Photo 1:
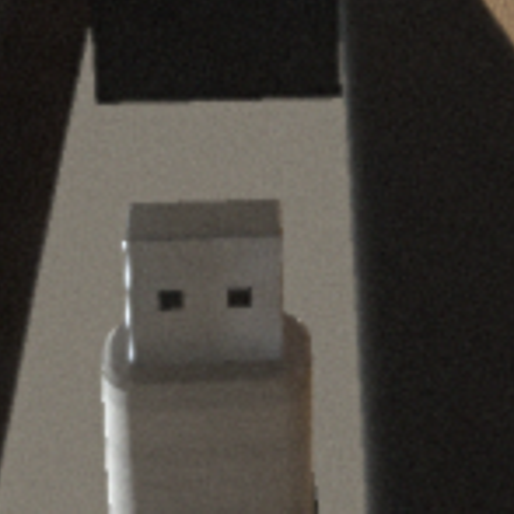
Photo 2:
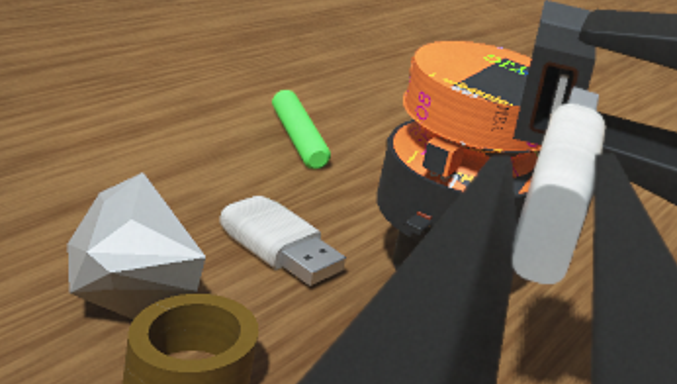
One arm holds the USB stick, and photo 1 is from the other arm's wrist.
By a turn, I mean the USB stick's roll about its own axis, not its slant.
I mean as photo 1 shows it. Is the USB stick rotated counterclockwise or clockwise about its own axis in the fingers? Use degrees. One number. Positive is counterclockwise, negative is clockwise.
18
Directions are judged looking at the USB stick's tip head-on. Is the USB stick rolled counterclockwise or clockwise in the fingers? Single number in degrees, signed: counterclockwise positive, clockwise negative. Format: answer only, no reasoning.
18
